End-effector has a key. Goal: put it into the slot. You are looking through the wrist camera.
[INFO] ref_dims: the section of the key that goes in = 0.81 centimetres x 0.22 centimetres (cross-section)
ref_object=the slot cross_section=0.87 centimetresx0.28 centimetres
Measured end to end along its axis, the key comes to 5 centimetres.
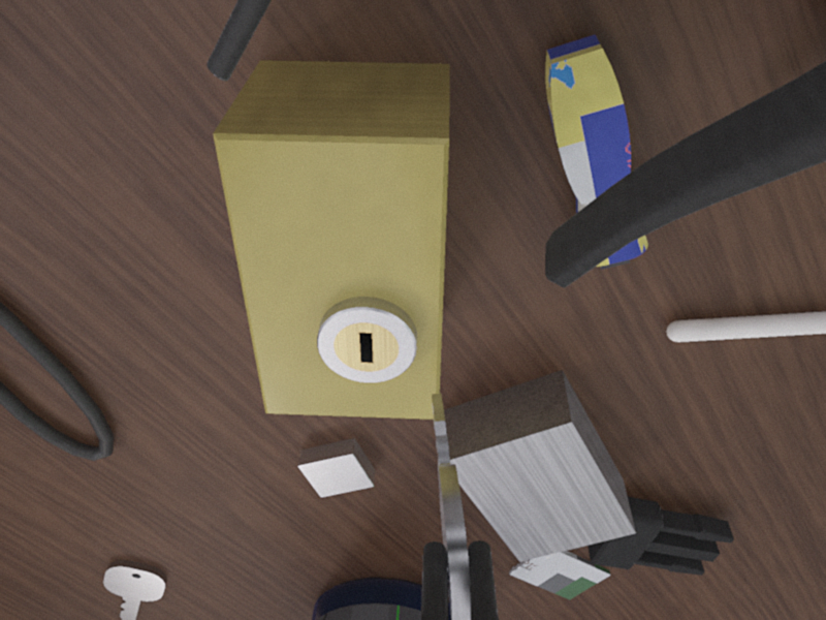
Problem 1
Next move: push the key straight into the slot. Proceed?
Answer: Not yet. Swing the key's rear end 6 degrees left, pivoting on its tip. Twist it 4 degrees clockwise, as seen from its rear end. Shift the key 16.3 mm left and 13.1 mm closer to the camera. Then slide it straight in.
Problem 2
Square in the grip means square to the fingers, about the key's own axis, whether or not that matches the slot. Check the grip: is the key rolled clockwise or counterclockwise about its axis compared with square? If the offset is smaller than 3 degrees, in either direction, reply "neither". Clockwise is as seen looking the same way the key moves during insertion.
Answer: neither
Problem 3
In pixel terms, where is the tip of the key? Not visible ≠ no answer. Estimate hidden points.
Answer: (436, 397)
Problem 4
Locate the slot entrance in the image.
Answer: (366, 347)
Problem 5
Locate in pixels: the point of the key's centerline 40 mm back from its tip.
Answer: (455, 555)
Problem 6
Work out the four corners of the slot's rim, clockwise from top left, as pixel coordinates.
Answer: (358, 332), (372, 332), (373, 363), (360, 362)
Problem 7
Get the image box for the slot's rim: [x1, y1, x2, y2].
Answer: [358, 332, 373, 363]
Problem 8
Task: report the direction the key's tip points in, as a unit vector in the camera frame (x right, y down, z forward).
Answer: [-0.06, -0.61, 0.79]
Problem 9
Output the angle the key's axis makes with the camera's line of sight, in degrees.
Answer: 45 degrees
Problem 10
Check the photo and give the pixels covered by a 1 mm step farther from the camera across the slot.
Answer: 3.5
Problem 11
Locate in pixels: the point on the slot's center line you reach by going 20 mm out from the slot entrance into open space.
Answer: (356, 417)
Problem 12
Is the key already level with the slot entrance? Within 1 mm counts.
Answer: Yes
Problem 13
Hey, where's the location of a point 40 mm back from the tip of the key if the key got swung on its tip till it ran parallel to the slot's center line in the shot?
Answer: (432, 557)
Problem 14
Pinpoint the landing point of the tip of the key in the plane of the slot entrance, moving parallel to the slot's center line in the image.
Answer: (436, 396)
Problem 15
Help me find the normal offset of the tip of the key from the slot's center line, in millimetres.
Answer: 20.9 mm
